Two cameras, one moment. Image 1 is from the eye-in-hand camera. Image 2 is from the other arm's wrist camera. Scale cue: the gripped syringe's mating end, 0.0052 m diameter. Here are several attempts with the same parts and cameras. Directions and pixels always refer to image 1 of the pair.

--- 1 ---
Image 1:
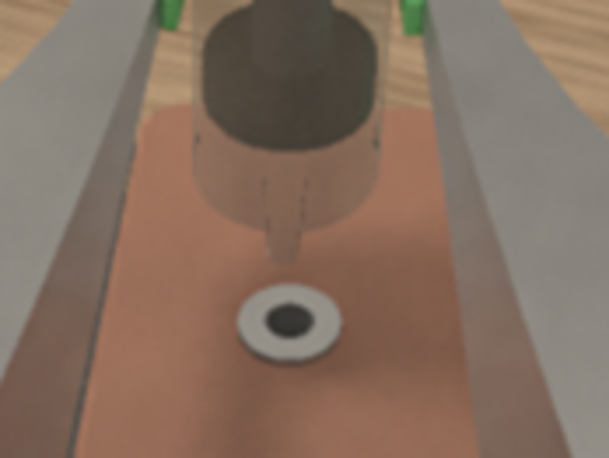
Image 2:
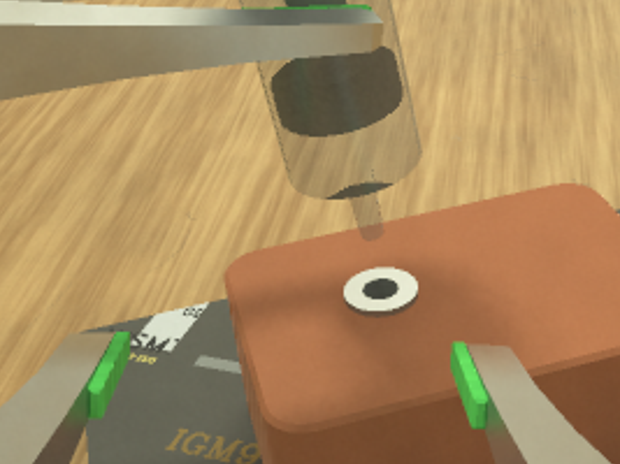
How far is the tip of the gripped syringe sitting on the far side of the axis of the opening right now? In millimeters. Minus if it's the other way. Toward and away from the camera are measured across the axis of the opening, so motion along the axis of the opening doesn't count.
-0.2
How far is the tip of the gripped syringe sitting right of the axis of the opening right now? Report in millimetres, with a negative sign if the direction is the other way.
-1.3
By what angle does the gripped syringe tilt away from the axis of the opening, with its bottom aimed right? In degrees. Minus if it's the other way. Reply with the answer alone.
0
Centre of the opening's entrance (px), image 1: (289, 320)
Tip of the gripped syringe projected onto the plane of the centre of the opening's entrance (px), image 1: (279, 321)
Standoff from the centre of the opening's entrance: 11.0 mm

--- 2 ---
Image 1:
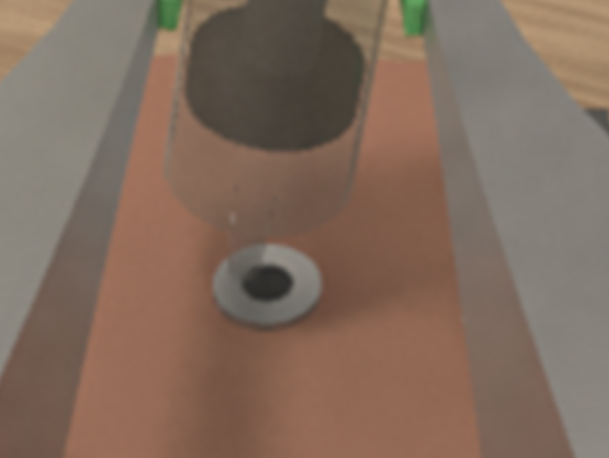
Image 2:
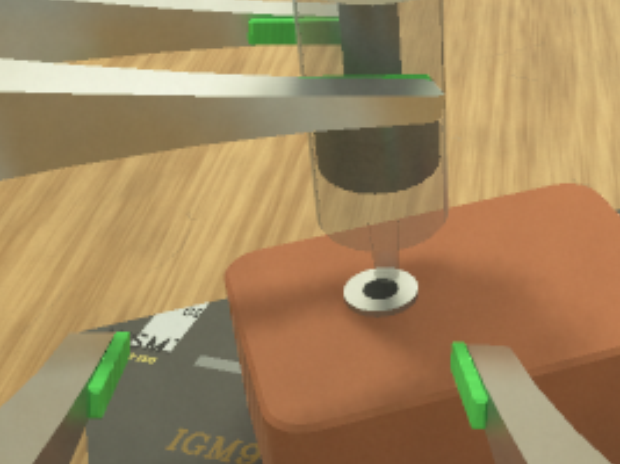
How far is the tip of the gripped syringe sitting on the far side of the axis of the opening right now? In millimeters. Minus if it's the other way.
+2.2
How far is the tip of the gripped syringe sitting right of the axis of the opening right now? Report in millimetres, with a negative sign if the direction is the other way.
-3.1
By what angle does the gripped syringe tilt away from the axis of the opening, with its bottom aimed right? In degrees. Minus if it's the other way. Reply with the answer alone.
-6
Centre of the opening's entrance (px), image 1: (267, 282)
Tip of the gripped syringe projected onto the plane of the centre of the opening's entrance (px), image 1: (243, 270)
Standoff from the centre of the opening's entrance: 0.4 mm

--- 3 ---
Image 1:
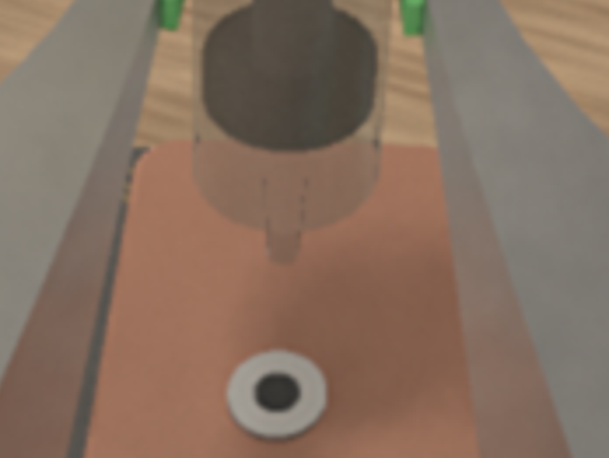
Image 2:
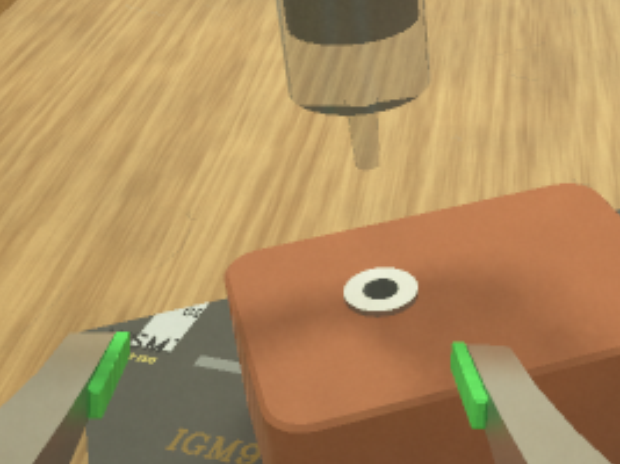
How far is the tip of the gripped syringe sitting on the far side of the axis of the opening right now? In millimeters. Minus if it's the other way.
0.0
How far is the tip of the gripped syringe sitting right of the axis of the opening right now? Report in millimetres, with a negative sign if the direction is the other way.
0.0
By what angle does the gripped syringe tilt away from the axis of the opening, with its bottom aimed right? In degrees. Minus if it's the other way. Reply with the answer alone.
0
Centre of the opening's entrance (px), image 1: (277, 392)
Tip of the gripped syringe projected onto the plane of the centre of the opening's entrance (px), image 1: (277, 392)
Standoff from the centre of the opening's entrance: 25.7 mm
